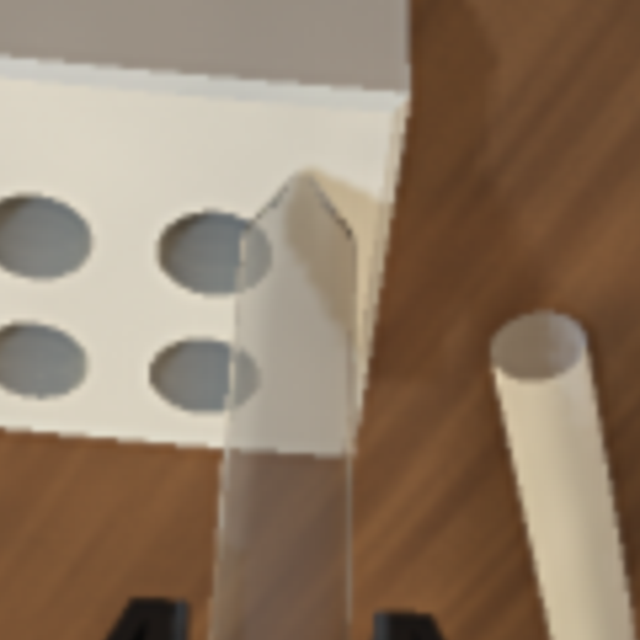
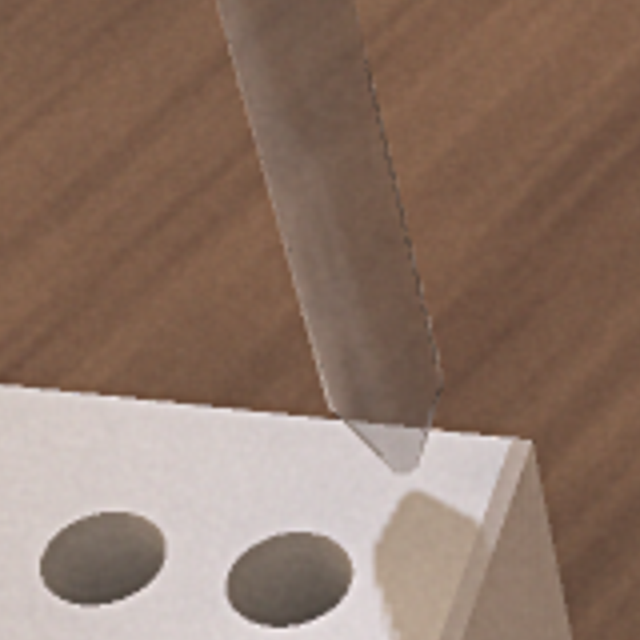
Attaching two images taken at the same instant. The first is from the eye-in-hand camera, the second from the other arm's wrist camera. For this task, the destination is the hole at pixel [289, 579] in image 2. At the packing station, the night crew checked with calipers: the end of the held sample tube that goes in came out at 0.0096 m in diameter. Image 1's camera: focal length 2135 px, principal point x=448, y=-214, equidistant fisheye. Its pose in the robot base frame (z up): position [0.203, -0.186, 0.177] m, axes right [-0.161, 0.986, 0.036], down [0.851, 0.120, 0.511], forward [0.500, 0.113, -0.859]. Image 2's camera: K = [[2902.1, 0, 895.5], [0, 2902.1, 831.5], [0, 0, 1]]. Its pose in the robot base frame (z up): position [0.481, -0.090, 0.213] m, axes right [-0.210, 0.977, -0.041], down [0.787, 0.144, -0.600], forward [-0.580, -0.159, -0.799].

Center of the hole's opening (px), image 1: x=214, y=254
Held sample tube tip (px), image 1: x=302, y=182
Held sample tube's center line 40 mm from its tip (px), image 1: x=284, y=532
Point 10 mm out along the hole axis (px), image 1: x=208, y=332
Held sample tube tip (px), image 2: x=404, y=464
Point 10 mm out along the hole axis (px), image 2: x=263, y=495
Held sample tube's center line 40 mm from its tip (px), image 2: x=303, y=67
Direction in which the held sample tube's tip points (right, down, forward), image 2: [0.05, 0.63, 0.78]
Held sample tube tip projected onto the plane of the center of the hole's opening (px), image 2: x=409, y=485
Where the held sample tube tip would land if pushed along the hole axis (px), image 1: x=302, y=163

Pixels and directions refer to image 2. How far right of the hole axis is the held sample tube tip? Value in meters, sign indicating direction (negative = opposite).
0.0117

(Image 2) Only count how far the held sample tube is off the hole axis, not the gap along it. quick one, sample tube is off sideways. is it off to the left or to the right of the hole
to the right

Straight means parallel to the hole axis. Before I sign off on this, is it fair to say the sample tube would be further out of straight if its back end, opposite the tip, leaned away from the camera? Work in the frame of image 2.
Yes

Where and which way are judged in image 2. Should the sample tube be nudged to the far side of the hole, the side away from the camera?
No

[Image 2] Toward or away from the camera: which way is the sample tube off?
Away from the camera

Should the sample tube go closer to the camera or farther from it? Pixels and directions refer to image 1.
Farther

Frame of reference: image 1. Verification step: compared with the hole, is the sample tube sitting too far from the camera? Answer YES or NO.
NO
